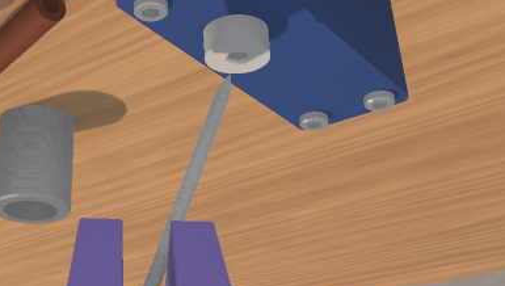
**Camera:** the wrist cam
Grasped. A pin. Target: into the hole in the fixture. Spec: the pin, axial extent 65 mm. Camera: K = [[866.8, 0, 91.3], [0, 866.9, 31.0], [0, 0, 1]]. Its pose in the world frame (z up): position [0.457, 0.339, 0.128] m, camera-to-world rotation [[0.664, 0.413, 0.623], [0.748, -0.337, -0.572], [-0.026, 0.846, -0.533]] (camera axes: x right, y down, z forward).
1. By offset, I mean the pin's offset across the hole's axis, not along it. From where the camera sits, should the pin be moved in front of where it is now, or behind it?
in front
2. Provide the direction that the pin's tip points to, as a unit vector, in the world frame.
[0.13, 0.36, -0.92]
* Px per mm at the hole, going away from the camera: 2.6
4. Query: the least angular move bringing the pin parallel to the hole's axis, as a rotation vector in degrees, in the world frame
[-21, 8, 0]
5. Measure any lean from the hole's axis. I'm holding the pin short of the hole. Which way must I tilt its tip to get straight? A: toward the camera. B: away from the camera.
B
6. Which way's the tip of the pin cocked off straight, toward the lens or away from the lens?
Toward
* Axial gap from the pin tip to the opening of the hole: 2.1 mm
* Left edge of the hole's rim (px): [228, 58]
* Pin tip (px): [230, 74]
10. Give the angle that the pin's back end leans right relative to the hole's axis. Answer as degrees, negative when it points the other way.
-22
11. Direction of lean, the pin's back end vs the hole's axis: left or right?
Left
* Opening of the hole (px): [237, 57]
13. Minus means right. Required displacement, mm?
-1.7 mm
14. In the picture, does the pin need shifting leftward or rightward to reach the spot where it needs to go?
It needs shifting rightward.
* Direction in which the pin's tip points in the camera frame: [0.38, -0.85, 0.37]
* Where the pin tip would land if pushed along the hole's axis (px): [229, 65]
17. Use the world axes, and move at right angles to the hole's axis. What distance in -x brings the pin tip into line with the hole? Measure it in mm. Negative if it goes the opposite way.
1.5
